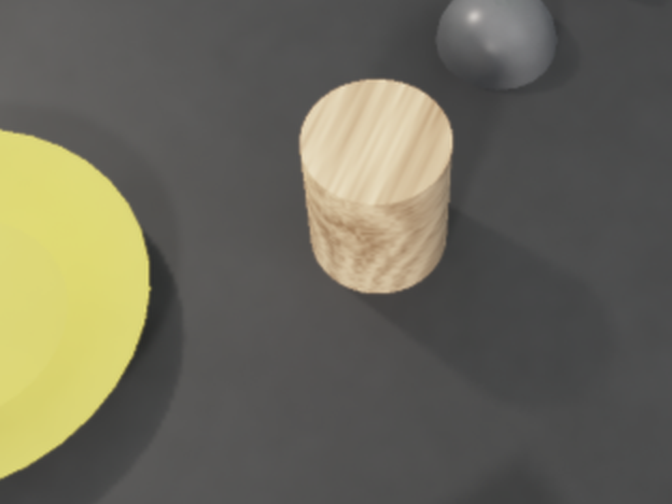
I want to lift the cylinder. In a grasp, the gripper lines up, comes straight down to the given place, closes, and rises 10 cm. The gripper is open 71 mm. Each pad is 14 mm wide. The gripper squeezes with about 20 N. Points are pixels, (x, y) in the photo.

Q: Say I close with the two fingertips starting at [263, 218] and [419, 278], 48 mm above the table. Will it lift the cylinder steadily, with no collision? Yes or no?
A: No
